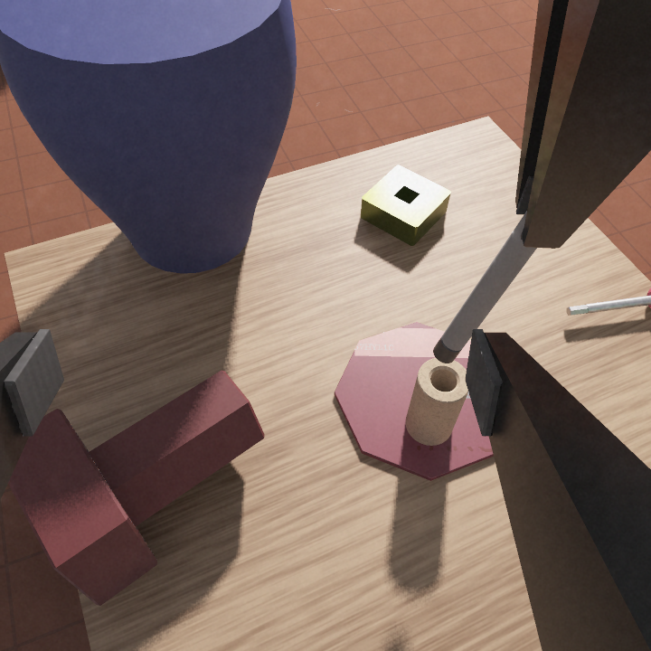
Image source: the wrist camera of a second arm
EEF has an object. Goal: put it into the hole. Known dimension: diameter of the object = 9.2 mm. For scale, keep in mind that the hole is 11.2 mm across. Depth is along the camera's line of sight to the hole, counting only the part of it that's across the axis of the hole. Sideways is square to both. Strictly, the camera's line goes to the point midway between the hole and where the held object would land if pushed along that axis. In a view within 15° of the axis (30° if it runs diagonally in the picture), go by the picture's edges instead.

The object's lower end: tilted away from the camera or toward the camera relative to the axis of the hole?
toward

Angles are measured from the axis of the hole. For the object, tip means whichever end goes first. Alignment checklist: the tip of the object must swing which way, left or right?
right
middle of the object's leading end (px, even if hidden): (443, 355)
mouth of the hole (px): (444, 379)
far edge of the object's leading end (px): (445, 348)
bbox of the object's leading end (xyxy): [434, 347, 451, 362]
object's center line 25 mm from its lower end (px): (469, 317)
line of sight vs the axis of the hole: 33.2 degrees
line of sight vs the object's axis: 42.8 degrees
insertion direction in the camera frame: [-0.02, 0.59, 0.81]
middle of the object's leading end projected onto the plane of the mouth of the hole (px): (435, 378)
